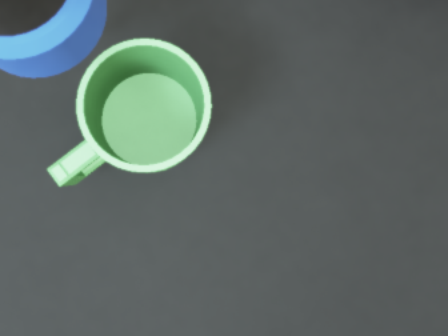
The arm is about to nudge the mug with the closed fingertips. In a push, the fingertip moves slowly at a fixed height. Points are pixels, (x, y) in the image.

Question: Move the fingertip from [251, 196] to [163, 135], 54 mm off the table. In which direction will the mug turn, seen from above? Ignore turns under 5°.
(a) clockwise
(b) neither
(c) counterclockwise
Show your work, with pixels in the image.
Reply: In the image, it goes mostly left.
The center of mass is at [139, 120].
The push's line passes through the center of mass.
Pushing left, through the center of mass, slides it with almost no turn.
Answer: b
